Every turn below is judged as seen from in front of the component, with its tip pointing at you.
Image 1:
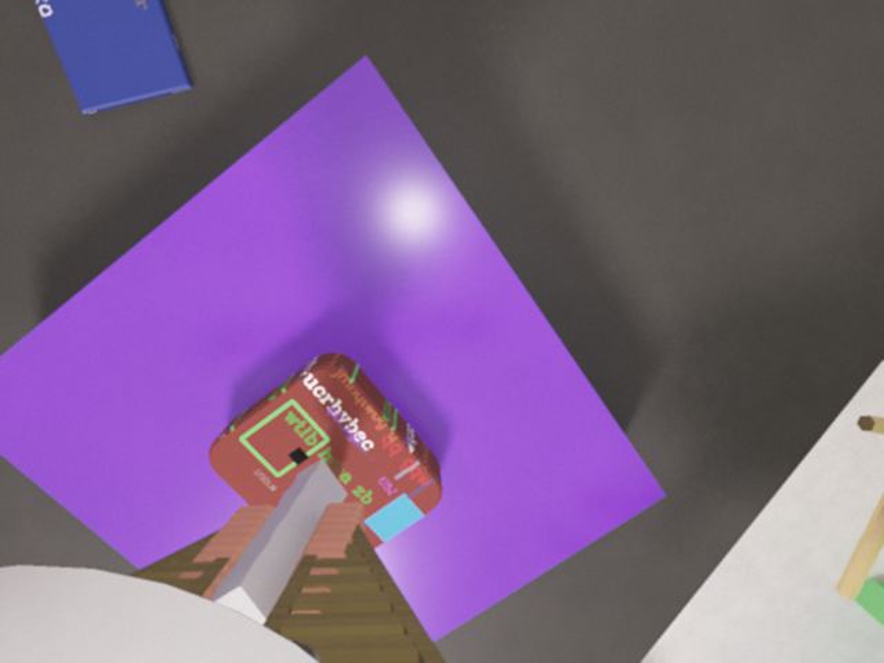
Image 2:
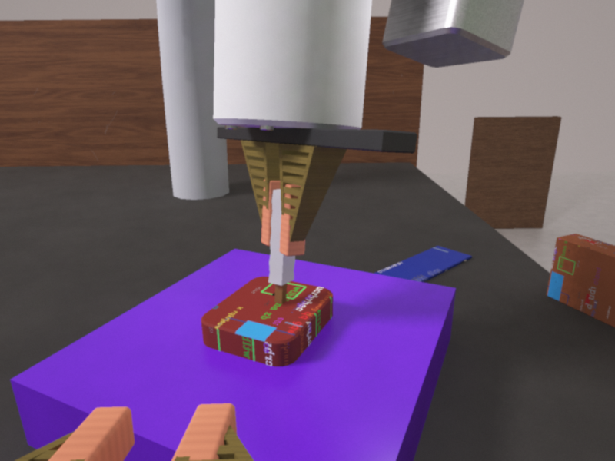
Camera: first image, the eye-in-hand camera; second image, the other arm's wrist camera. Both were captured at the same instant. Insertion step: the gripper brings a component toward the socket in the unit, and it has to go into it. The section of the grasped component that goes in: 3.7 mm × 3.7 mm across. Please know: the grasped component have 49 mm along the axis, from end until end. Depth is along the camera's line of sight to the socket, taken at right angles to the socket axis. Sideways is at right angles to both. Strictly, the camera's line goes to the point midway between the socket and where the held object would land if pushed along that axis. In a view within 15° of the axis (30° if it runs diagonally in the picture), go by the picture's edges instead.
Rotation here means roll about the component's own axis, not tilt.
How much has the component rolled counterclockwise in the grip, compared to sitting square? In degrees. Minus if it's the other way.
-30.3
